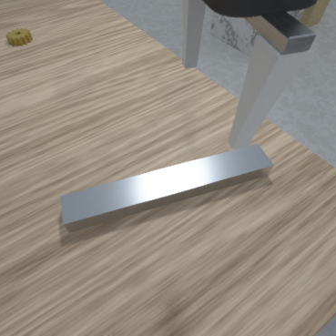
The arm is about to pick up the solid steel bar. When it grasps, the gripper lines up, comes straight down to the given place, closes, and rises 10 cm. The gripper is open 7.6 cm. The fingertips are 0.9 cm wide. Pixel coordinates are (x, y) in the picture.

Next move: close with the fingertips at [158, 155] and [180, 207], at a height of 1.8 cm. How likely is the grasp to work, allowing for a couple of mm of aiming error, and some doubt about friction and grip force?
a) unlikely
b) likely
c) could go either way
c
